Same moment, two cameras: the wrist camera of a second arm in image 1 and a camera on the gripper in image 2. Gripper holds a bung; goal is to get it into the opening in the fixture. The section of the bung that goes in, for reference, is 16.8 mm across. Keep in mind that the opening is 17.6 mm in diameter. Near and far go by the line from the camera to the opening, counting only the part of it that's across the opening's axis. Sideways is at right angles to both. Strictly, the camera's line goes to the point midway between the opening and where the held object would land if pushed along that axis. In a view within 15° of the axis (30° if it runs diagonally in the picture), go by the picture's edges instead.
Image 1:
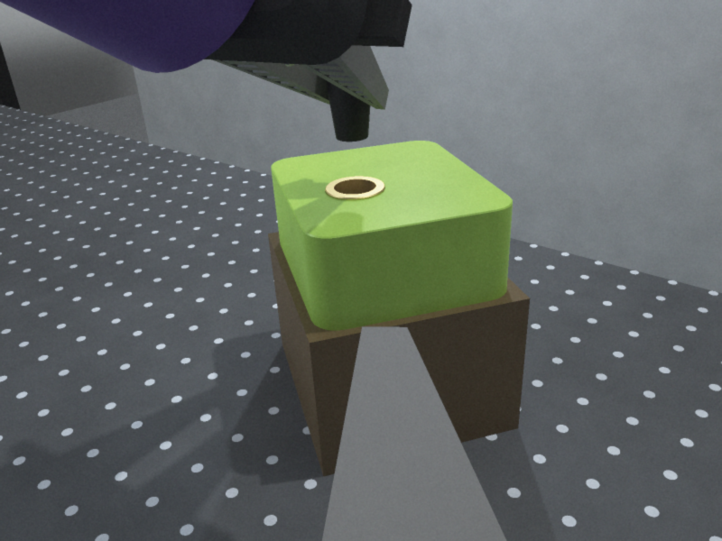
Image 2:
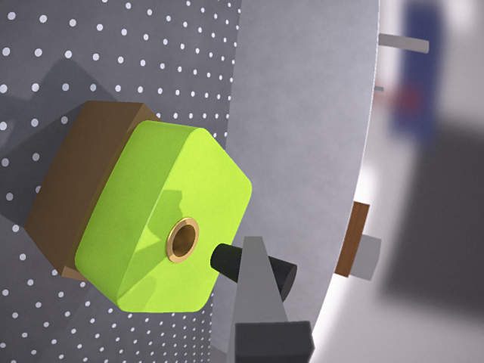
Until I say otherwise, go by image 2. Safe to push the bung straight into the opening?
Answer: Yes. It's lined up and straight, so slide it straight in.
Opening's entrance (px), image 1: [355, 186]
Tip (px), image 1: [352, 136]
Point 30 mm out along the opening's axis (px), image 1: [350, 114]
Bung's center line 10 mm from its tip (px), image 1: [350, 111]
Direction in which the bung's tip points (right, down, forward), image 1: [0.05, 0.88, 0.48]
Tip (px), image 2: [218, 255]
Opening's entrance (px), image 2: [184, 241]
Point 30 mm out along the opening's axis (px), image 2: [234, 263]
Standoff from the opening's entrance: 20.9 mm
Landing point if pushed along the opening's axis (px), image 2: [184, 240]
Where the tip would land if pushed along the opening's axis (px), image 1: [354, 186]
